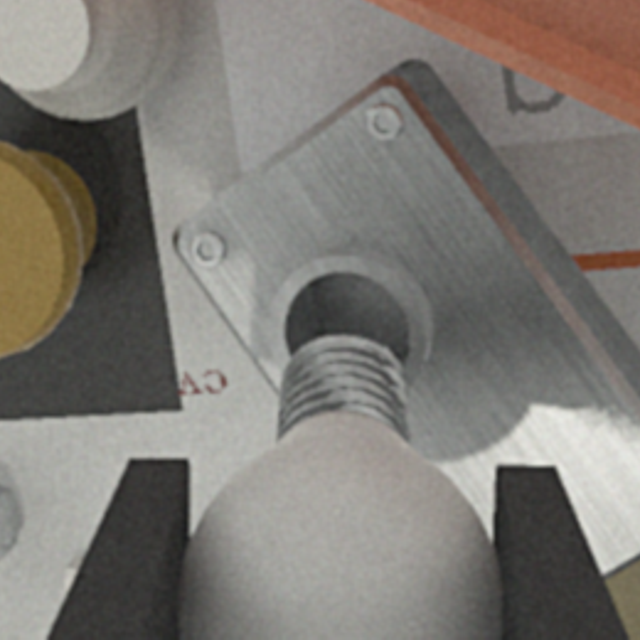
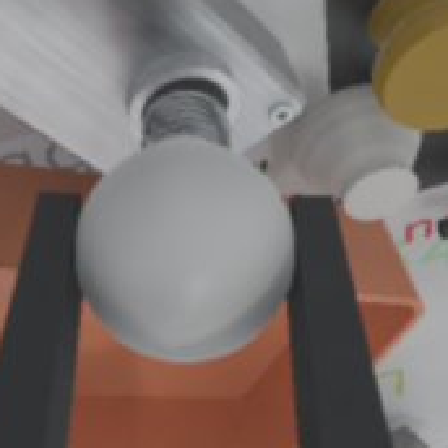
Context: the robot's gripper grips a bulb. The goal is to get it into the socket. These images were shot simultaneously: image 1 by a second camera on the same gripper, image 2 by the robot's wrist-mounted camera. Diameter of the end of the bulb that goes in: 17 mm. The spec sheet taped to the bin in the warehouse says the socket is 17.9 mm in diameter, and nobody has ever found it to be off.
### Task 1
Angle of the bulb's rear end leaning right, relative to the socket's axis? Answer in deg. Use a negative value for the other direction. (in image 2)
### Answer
-9

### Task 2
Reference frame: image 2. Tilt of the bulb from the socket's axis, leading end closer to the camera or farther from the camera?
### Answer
Farther

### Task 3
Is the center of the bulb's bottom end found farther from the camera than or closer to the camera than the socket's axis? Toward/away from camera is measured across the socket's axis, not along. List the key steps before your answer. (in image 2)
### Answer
Image 2: leading end at (186, 127), socket at (185, 110)
Image 1: leading end at (343, 385), socket at (346, 335)
Let g be the gap along the axis, d the offset away from image 2's camera, and s the offset to the right in image 2
s ≈ -0.8 mm
In image 2 it looks 3.1 mm out along the axis: 0.72 g + 0.7 d = 3.1
In image 1 it looks 5.4 mm out along the axis: 0.39 g - 0.64 d + 0.66 s = 5.4
Solving: g = 8.4 mm, d = -4.2 mm
Answer: Closer
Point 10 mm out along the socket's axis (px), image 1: (328, 359)
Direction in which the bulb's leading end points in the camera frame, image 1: [0.01, -0.35, 0.94]
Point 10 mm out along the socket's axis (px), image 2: (196, 146)
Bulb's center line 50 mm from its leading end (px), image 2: (184, 302)
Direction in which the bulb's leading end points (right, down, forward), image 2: [0.01, -0.54, 0.84]
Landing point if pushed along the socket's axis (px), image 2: (176, 97)
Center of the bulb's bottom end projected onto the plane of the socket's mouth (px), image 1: (357, 363)
